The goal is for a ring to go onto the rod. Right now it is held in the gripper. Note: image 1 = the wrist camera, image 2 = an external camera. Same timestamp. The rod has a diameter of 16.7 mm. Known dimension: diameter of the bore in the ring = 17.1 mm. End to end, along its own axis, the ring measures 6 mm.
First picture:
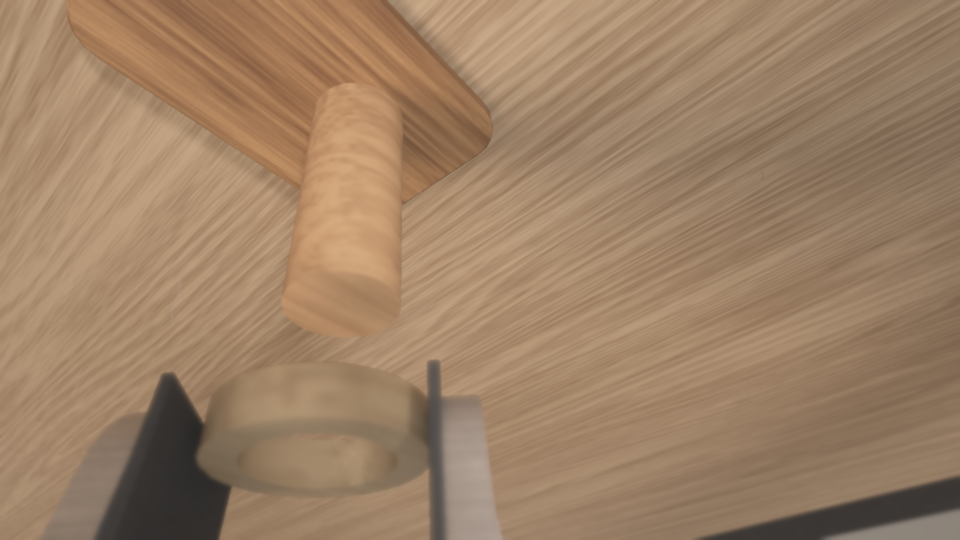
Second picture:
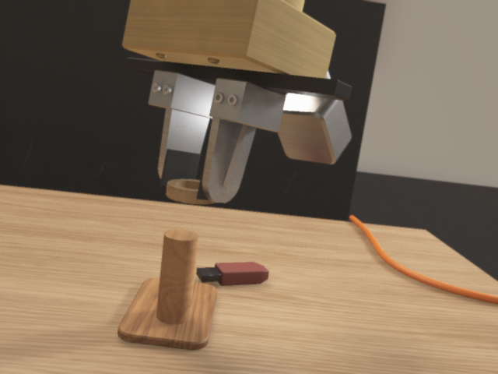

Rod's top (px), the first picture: (342, 306)
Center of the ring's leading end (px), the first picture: (324, 412)
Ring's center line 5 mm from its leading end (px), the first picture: (320, 454)
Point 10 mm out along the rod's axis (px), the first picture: (336, 369)
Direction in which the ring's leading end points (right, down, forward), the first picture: [-0.08, -0.79, 0.61]
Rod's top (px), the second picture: (181, 234)
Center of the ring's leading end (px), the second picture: (192, 197)
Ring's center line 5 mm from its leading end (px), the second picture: (193, 187)
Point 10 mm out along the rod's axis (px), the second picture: (183, 214)
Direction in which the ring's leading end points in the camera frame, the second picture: [-0.13, 0.97, 0.20]
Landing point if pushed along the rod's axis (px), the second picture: (188, 233)
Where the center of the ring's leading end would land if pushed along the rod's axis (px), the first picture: (336, 288)
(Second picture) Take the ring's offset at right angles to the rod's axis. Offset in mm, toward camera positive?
-3.1 mm
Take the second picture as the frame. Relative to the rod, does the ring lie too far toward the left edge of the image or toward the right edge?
It lies too far toward the right edge.
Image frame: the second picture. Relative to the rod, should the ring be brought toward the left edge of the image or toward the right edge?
It should be brought toward the left edge.
